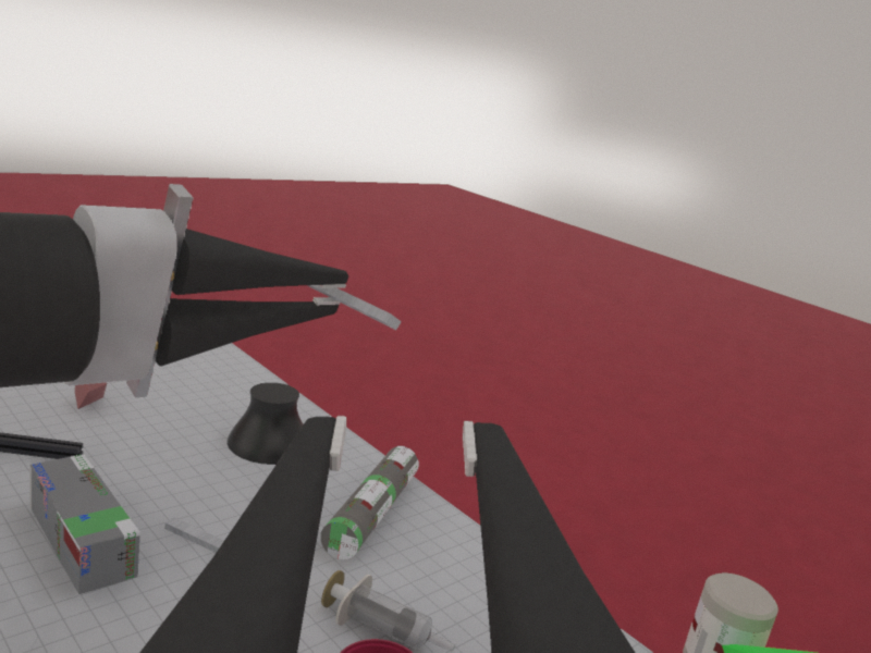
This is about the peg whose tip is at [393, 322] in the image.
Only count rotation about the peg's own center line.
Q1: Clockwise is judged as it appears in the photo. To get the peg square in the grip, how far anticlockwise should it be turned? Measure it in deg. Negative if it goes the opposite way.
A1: 30

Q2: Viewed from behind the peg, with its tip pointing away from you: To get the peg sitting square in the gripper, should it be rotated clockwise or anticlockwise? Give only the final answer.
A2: clockwise
